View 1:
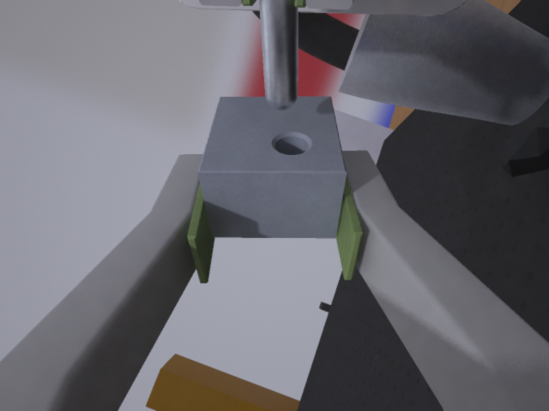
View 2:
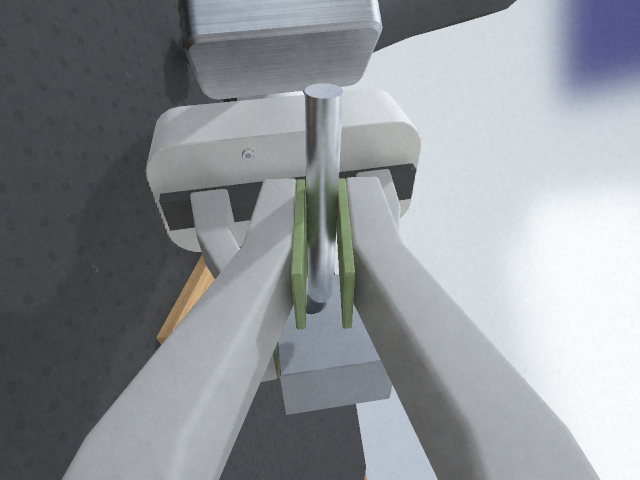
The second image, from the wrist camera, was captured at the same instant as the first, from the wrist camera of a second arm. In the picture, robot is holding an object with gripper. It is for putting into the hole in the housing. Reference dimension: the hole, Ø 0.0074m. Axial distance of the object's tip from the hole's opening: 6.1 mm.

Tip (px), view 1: (281, 108)
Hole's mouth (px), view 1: (291, 142)
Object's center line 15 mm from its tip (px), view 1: (279, 33)
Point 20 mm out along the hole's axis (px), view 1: (293, 48)
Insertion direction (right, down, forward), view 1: [0.02, 0.71, 0.70]
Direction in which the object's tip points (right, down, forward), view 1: [0.04, 0.73, 0.69]
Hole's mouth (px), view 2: (311, 302)
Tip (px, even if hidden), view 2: (320, 297)
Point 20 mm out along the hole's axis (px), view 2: (308, 251)
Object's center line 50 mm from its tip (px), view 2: (323, 126)
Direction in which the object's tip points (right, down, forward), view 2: [-0.01, 0.74, 0.67]
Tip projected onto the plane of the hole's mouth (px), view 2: (320, 312)
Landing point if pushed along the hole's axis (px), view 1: (281, 133)
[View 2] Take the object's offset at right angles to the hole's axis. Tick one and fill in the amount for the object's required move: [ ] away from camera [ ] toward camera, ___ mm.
Away from camera, 3.7 mm
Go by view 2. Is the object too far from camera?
No
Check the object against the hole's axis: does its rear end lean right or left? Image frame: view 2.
Right
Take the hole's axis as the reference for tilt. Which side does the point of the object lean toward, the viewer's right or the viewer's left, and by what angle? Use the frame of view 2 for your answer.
The viewer's left, 2°
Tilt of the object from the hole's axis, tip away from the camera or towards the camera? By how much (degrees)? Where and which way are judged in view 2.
Away, 1°
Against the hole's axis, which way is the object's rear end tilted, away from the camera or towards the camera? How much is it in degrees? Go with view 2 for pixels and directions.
Towards, 1°
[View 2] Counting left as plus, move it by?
2.6 mm
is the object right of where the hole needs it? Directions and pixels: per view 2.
yes
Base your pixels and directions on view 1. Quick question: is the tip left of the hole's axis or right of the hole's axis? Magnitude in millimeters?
Left, 2.2 mm
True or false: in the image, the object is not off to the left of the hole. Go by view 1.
False
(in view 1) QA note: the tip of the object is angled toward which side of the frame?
Right
